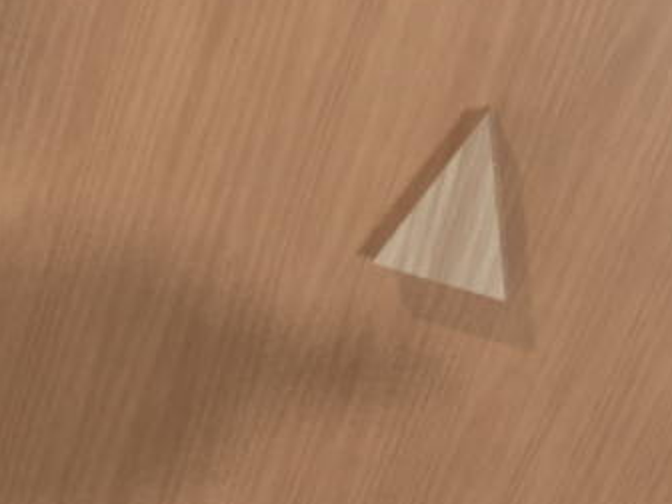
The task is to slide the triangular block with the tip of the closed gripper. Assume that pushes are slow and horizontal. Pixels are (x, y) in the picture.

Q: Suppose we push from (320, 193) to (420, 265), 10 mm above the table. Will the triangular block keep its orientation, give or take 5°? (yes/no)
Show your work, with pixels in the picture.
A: In the picture, it goes mostly right.
The center of mass is at (458, 220).
The push's line passes below the center of mass.
Pushing right, below the center of mass, turns it counterclockwise.
Answer: no
